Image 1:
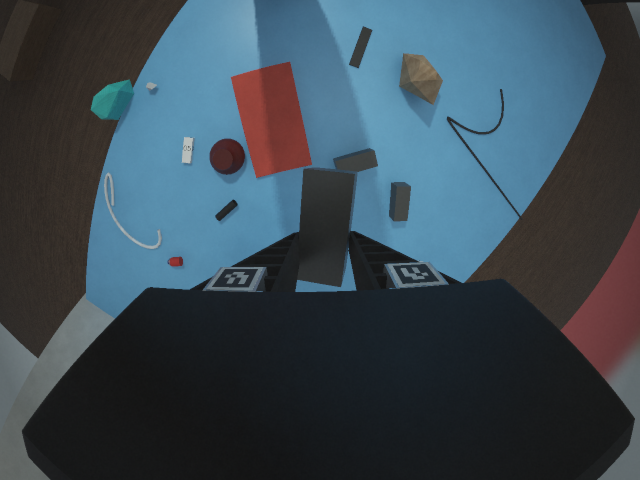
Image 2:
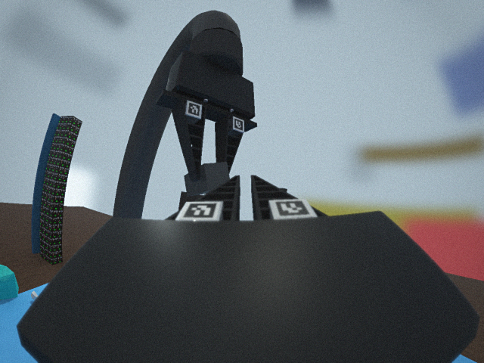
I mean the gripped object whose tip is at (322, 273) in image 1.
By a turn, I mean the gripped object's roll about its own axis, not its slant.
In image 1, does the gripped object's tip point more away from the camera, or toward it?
Away

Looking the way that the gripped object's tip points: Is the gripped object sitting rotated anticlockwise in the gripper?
No

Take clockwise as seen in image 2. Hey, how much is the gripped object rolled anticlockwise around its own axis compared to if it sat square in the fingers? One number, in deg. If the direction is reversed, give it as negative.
11

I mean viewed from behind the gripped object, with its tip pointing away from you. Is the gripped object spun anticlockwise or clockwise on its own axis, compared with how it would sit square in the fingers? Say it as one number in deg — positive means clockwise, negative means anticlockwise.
11

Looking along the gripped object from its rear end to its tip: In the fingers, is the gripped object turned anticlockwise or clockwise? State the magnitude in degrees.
11° clockwise
